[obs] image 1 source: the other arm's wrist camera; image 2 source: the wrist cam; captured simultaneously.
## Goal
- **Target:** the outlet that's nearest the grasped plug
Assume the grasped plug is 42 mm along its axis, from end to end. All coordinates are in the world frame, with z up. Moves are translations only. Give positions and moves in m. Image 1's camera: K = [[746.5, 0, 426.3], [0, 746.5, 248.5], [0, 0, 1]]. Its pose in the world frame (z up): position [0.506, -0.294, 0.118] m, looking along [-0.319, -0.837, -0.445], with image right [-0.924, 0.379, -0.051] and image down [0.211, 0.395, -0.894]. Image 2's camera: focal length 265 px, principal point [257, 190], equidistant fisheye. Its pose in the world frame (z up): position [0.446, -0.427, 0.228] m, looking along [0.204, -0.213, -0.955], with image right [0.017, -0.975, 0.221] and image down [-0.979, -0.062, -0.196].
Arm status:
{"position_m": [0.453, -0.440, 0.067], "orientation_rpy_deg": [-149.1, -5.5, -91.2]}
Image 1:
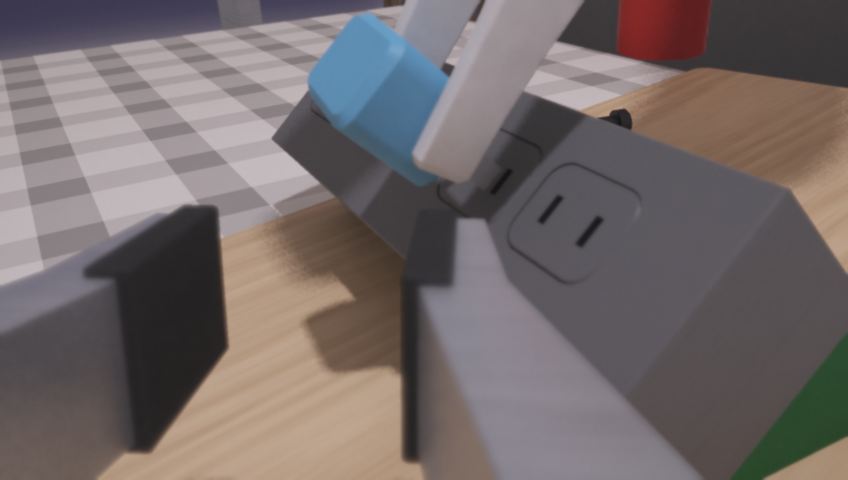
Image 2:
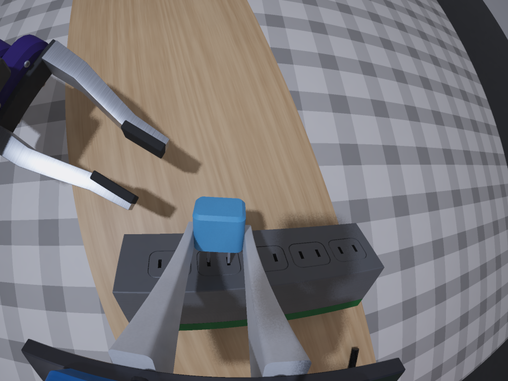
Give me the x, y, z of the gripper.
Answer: [0.453, -0.440, 0.067]
